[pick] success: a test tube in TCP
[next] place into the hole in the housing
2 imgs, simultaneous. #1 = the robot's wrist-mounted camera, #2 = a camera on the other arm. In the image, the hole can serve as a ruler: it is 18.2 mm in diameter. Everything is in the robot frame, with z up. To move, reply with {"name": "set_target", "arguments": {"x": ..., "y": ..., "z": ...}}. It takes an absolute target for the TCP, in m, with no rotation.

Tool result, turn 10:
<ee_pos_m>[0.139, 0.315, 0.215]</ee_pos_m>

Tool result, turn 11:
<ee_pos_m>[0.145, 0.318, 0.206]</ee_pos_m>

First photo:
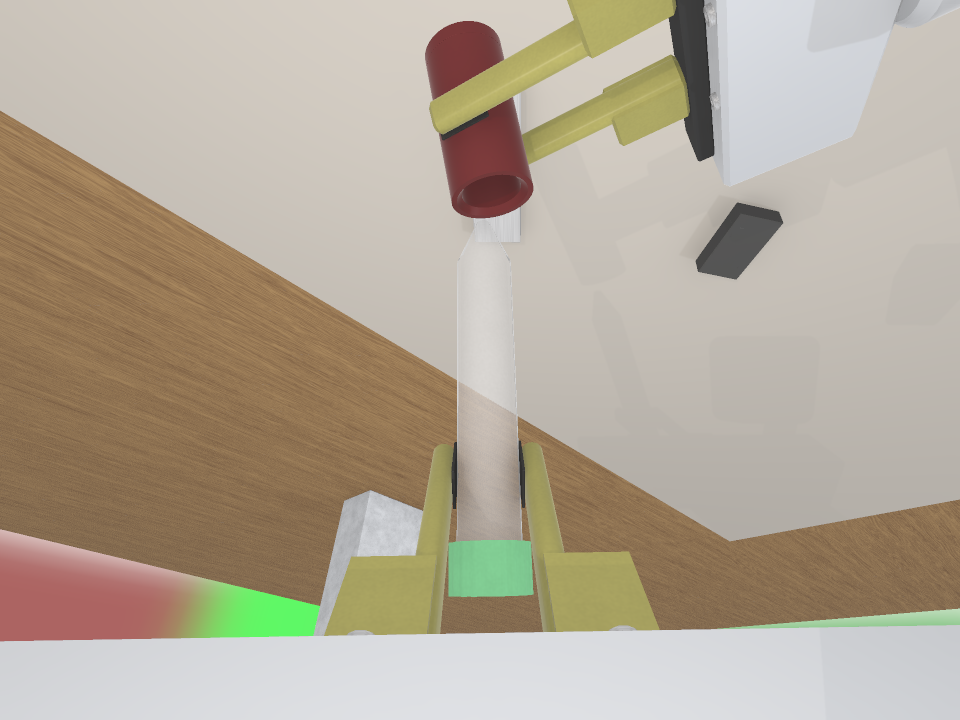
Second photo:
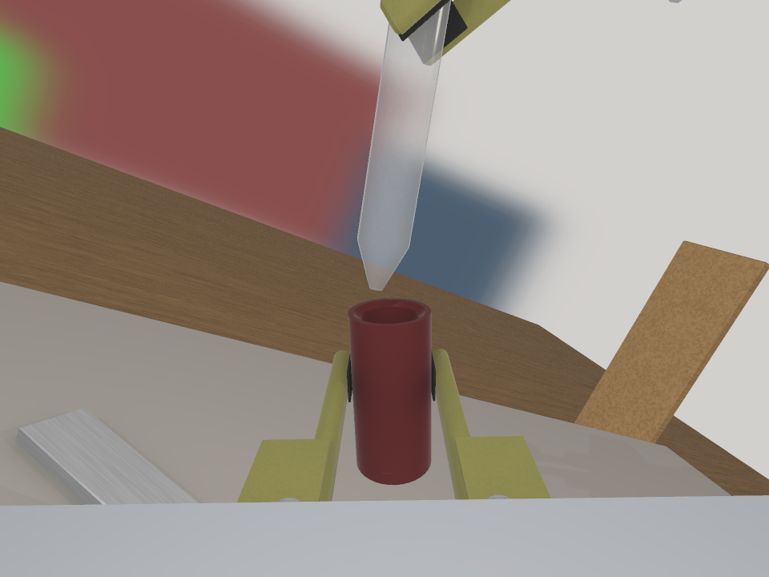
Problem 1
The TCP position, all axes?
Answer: [0.145, 0.318, 0.206]
